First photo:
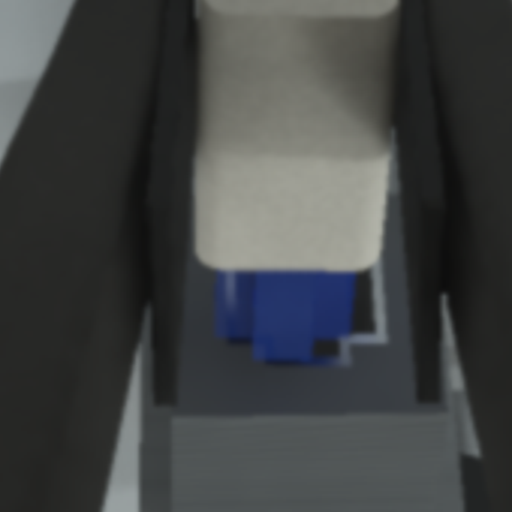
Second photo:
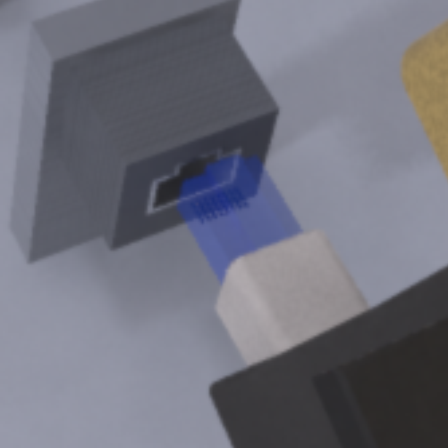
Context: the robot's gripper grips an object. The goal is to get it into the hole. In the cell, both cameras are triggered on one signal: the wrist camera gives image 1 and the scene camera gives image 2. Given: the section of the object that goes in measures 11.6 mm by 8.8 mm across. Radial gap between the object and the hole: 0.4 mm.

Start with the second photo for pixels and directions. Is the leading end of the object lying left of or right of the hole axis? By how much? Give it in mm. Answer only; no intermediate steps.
right, 2.8 mm
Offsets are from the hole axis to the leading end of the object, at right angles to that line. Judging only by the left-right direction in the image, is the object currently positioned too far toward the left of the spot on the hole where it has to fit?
No
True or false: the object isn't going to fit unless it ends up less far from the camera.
False
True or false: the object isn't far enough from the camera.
True
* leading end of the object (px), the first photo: (282, 307)
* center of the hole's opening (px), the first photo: (305, 300)
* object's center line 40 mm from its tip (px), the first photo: (297, 4)
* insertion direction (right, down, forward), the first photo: [-0.05, 0.72, 0.70]
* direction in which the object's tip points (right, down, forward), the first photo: [-0.04, 0.72, 0.69]
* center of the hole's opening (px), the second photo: (193, 181)
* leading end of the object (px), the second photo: (215, 179)
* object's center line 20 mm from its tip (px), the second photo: (285, 297)
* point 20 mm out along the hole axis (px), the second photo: (261, 298)
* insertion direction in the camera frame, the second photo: [-0.43, -0.72, 0.54]
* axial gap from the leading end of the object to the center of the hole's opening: 2.0 mm
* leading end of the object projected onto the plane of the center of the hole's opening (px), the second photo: (209, 168)
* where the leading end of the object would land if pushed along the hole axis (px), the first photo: (281, 320)
